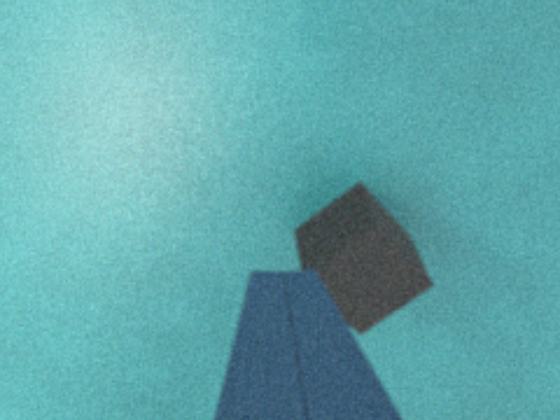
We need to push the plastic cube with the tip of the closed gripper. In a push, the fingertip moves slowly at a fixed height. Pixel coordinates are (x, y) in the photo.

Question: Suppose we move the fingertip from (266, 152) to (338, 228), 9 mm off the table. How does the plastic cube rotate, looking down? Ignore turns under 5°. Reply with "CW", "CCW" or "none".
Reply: none
